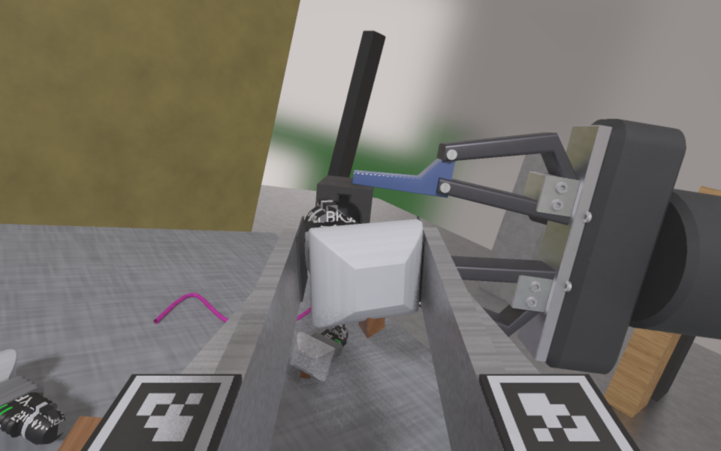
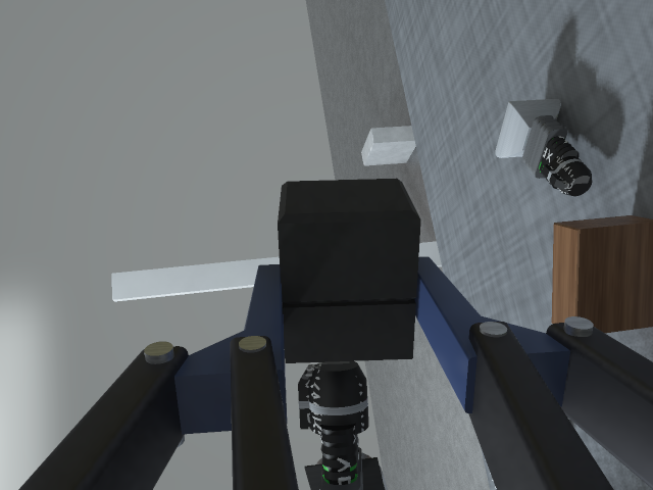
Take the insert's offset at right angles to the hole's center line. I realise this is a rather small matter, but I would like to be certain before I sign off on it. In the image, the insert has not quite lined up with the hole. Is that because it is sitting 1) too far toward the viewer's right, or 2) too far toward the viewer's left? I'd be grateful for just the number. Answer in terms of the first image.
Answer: 2

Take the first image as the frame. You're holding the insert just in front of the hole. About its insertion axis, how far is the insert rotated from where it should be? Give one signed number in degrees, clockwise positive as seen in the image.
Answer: -6°

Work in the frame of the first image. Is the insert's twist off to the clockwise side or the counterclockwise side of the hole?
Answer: counterclockwise

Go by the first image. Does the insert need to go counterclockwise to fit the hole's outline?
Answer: No

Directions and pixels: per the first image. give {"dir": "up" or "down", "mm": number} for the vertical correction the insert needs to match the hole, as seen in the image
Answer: {"dir": "down", "mm": 2.8}

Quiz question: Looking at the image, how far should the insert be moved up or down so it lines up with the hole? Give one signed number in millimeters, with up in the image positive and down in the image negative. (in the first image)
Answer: -2.8 mm

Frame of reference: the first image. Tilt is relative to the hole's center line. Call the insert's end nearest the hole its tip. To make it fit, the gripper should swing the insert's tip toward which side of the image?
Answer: Right

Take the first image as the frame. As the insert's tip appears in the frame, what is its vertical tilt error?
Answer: Tip tilted up

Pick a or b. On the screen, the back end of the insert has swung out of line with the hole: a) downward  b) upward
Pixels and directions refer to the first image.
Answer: a

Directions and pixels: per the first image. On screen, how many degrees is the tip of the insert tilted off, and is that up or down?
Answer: 4°, up
